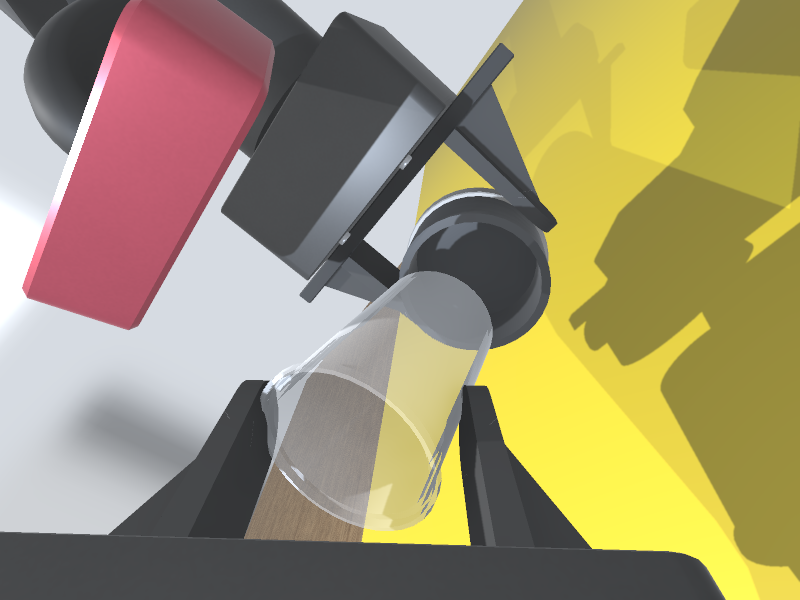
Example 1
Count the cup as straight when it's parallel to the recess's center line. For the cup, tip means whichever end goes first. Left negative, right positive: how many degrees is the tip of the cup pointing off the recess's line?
13°

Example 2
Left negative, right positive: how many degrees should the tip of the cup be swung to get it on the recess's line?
-13°

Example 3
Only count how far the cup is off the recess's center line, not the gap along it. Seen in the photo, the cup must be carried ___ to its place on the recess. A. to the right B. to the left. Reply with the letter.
A

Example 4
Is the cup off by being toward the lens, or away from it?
Away from the lens, 2 mm.

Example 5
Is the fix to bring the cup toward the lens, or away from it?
Toward the lens, 2 mm.

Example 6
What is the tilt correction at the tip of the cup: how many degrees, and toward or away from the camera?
2° away from the camera

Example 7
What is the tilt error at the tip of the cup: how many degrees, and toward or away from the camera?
2° toward the camera
